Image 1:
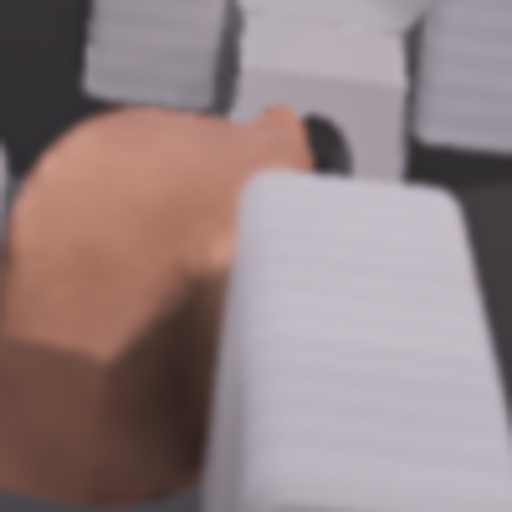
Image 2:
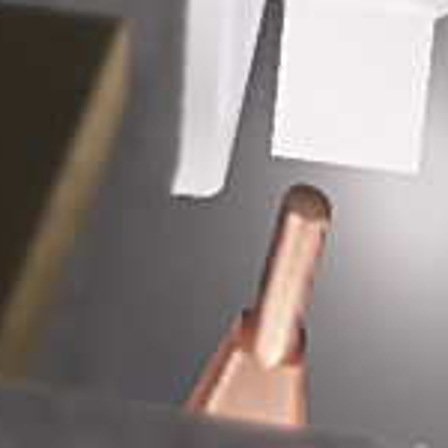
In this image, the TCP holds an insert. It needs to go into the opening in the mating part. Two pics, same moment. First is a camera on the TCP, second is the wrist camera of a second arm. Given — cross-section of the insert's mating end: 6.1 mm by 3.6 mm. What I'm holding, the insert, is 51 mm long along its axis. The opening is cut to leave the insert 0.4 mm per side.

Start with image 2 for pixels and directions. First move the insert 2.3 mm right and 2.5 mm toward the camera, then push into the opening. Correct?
No. That move goes the wrong way. Swing the insert's rear end 9.5 deg right and 6.9 deg away from the camera, pivoting on its tip. Move the insert 2.3 mm right and 2.5 mm away from the camera. Then guide it straight in.
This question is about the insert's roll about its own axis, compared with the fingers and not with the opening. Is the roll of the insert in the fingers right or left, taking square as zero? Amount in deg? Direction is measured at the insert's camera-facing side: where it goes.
Right, 1.0 deg
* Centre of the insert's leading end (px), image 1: (275, 155)
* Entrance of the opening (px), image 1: (309, 172)
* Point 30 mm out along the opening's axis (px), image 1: (305, 386)
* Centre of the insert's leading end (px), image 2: (308, 202)
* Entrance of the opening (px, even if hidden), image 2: (348, 120)
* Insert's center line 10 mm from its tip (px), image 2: (271, 336)
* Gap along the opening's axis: 5.2 mm
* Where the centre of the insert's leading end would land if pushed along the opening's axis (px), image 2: (314, 133)
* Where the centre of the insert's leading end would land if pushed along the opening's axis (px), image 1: (277, 127)
